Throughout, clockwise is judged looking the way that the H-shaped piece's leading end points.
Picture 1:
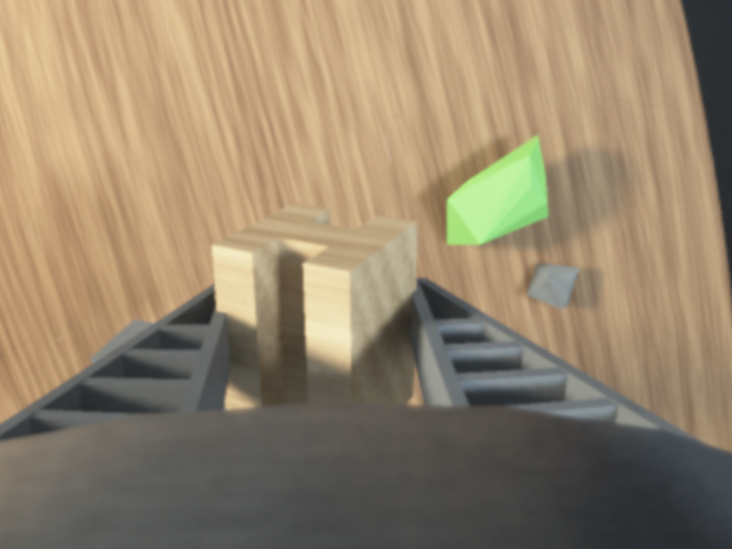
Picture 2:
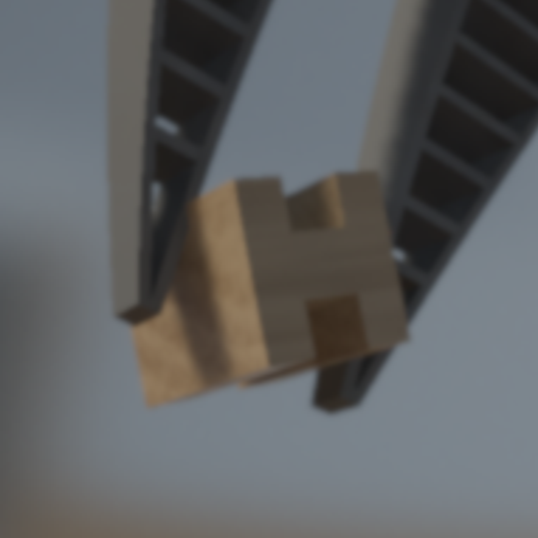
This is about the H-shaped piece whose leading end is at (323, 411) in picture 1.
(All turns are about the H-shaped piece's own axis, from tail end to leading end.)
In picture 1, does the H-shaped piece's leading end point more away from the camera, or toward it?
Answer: away
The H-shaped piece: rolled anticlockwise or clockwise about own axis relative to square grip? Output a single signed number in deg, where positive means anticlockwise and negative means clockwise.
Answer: -30.1
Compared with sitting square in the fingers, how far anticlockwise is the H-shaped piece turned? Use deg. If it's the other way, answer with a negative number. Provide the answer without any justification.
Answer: -30.1
